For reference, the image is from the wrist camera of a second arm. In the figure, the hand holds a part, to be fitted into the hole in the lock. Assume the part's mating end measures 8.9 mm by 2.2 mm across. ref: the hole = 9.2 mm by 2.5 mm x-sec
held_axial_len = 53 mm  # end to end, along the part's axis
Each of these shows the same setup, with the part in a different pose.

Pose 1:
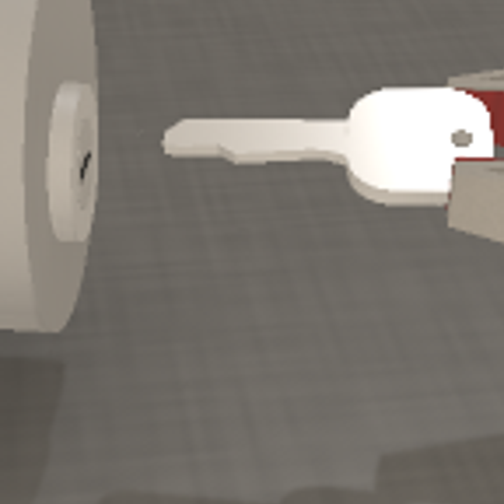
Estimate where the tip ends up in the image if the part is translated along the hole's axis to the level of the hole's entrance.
(86, 138)

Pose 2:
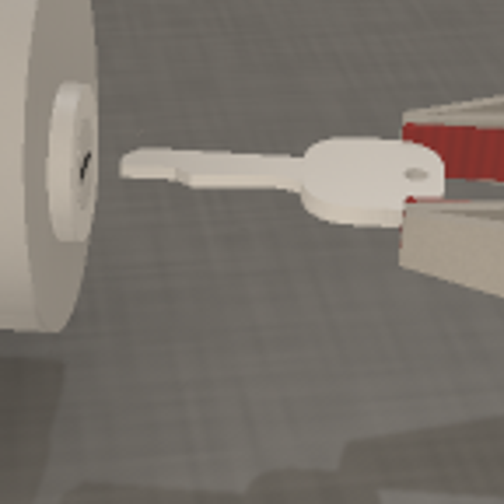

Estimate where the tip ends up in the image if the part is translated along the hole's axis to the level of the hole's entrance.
(85, 163)
